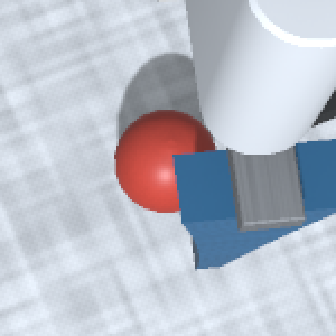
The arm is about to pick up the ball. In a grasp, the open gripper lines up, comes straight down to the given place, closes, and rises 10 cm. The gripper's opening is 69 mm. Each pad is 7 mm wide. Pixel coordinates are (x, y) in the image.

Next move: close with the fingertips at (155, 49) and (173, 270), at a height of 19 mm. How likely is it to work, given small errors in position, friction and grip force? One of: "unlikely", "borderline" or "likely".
borderline
